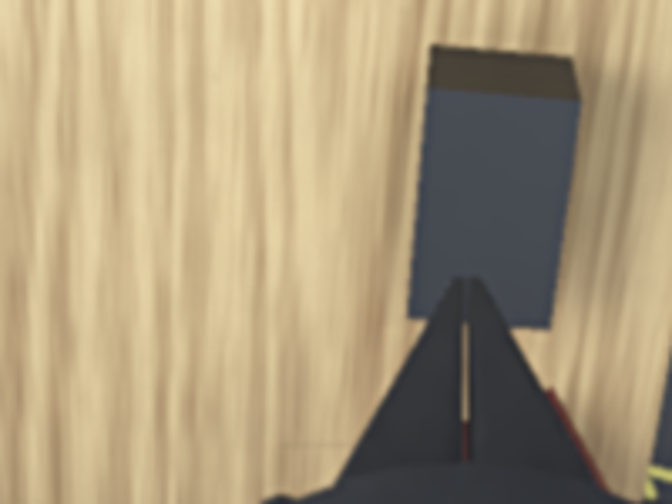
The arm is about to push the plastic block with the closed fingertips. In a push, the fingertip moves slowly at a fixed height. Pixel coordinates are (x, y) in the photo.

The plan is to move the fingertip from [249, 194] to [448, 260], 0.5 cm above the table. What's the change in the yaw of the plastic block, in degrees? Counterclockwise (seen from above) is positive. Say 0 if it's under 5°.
25
